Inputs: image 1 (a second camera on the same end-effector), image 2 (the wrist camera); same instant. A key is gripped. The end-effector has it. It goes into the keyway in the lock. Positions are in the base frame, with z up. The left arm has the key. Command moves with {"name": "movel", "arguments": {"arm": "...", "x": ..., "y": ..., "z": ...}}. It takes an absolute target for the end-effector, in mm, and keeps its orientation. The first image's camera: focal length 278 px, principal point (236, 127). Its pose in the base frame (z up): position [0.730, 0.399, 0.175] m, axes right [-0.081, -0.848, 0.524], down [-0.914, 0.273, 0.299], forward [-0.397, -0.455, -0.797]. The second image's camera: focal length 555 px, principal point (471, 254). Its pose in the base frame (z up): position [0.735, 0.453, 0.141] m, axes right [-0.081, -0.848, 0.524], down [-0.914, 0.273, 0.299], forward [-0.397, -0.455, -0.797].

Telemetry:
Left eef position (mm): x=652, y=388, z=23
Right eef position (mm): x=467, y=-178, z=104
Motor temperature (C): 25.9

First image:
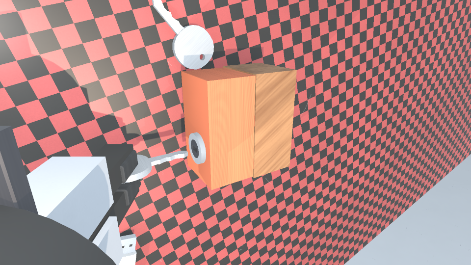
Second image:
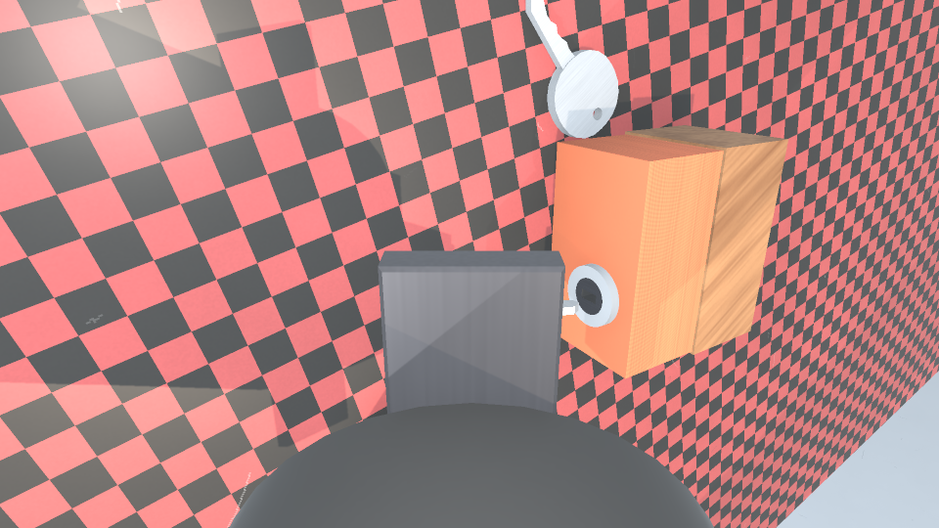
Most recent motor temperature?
25.9 C

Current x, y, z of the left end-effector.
x=652, y=388, z=23

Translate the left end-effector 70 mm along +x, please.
{"name": "movel", "arguments": {"arm": "left", "x": 722, "y": 388, "z": 23}}
